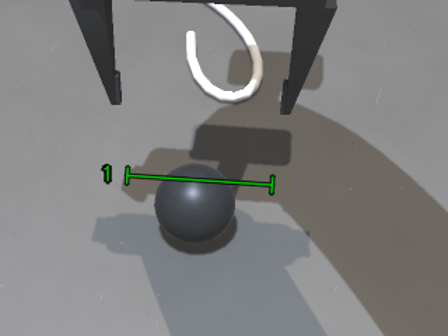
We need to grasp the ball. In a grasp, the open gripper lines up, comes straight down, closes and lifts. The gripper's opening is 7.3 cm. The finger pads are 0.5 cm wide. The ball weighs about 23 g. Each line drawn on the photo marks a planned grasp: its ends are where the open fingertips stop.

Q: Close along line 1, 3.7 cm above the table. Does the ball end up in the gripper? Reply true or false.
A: false
